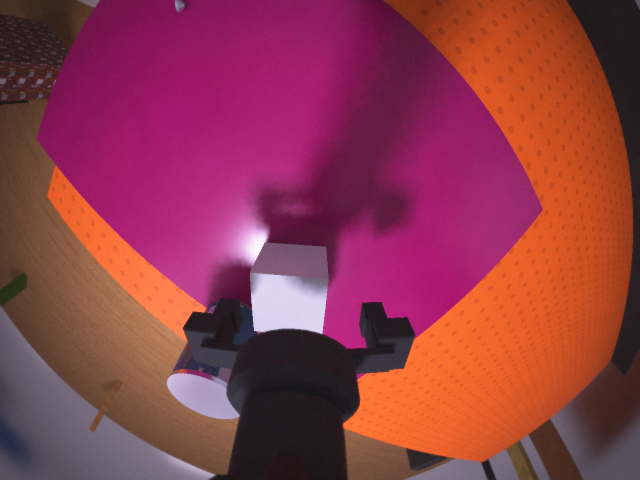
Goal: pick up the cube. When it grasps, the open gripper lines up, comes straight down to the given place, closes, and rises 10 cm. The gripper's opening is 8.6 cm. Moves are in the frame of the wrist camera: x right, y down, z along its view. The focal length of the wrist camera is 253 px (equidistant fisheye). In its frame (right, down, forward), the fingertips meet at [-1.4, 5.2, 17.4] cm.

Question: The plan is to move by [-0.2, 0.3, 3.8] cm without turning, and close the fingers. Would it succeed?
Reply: Yes.

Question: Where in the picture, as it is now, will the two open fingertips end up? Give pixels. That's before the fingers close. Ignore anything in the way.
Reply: [252, 302] and [351, 304]
